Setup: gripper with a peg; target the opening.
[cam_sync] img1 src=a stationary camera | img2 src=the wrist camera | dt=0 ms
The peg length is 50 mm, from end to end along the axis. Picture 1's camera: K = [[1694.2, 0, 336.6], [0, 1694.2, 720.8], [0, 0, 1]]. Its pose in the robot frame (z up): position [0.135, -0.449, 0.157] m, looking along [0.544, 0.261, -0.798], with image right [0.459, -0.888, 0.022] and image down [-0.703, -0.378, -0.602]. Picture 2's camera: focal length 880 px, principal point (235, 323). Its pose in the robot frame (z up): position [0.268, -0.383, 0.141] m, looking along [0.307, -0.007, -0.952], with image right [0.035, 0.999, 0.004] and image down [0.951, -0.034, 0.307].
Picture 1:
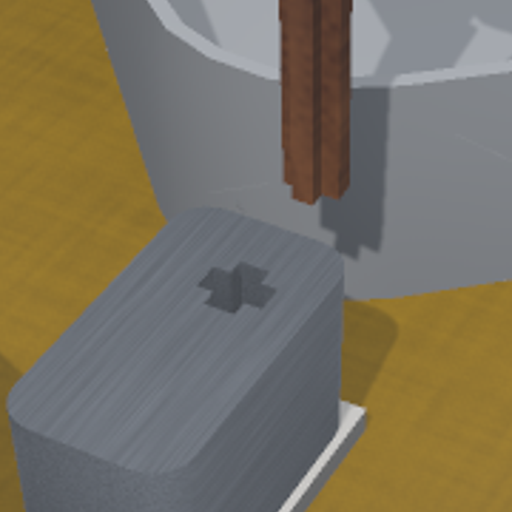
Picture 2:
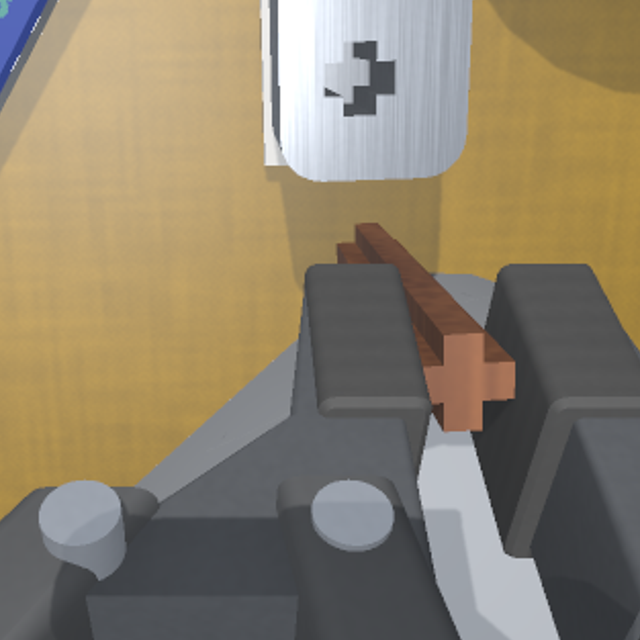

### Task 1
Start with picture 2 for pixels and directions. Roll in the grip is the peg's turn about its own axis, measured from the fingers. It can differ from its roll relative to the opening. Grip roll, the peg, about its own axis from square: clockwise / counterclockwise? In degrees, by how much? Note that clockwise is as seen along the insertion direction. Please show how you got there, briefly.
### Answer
Across its tip, its midline runs from (336, 254) to (396, 250)
Square in the fingers, that would run from (336, 252) to (396, 252)
So it's rolled about 4° counterclockwise
=> 4 degrees counterclockwise

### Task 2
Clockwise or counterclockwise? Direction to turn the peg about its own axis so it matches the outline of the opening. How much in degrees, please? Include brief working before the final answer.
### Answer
Across its tip, its midline runs from (336, 254) to (396, 250)
Matched to the opening, that would run from (336, 253) to (396, 251)
So it's rolled about 2° counterclockwise
=> 2 degrees clockwise

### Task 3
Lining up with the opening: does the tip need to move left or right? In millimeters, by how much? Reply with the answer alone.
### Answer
1.8 mm left

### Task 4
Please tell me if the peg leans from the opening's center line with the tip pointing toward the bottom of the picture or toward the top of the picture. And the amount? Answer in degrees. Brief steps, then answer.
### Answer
Tip at (366, 252)
50 mm back along its center line: (461, 381)
If it were straight, that would be at (462, 404)
The difference has a component of 22.9 px toward the top of the picture
At about 12.31 px/mm, that's 22.9 / 12.31 = 1.9 mm
Its tail end leans asin(1.9 / 50) = 2° that way, so its tip points toward the bottom of the picture
=> 2 degrees down

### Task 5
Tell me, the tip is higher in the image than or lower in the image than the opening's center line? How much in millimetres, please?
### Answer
21.7 mm lower

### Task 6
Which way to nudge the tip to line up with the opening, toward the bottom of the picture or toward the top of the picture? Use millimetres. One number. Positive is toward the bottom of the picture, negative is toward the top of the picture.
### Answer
-21.7
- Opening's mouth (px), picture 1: (237, 287)
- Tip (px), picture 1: (316, 184)
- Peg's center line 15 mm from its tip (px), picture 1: (315, 77)
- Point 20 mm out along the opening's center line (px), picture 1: (232, 138)
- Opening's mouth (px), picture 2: (359, 79)
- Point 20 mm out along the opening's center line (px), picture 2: (387, 87)
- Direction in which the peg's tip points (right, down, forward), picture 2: [0.00, -0.27, 0.96]
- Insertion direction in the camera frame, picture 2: [0.00, -0.31, 0.95]
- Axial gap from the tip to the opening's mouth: 0.3 mm
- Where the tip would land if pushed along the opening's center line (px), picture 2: (366, 251)
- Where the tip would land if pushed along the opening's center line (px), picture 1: (316, 186)
